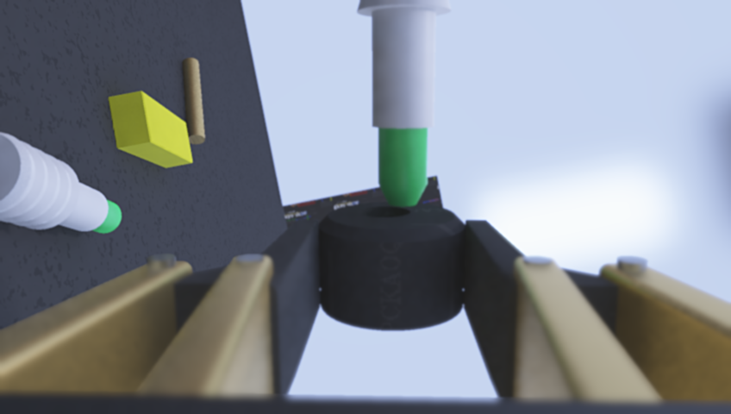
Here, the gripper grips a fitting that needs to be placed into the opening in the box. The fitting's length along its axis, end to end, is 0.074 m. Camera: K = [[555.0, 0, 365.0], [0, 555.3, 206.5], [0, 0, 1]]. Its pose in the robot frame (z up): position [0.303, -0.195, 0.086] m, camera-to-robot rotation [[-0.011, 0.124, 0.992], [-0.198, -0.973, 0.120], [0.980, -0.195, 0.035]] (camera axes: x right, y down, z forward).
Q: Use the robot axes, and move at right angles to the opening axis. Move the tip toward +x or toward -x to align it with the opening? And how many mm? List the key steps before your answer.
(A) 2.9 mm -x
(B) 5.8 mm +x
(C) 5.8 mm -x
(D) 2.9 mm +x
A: Move to the right ≈ -4.6 mm, along [-0.06, -0.20, 0.98]
Move away from the viewer ≈ 2.8 mm, along [0.95, 0.30, 0.12]
x: -4.6 × -0.06 + 2.8 × 0.95 = 2.9 mm
Final answer: D

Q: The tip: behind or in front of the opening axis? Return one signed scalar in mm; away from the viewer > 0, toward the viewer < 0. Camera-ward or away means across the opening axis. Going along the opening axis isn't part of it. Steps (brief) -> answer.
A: Tip at (402, 203), opening at (384, 211)
Gap along the axis ≈ 2.7 mm
Pushed straight in, it lands at (402, 214)
Its miss has a component of 2.3 px toward the viewer
Scale that way ≈ 0.82 px/mm
Offset = 2.3 / 0.82 = 2.8 mm
Final answer: -2.8

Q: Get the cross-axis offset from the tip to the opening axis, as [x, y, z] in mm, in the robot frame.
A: [2.9, 1.8, -4.2]

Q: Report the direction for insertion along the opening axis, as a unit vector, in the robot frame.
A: [0.32, -0.93, -0.17]

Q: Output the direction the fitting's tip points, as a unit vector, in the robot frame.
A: [0.32, -0.93, -0.18]

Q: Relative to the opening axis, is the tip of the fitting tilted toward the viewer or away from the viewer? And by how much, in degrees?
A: 0°

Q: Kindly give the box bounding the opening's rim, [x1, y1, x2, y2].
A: [358, 206, 410, 217]

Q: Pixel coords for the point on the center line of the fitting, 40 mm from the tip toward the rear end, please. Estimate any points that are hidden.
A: (403, 39)

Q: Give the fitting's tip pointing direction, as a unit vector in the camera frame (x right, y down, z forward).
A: [0.01, 0.98, 0.20]

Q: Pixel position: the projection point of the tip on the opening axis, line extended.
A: (384, 201)
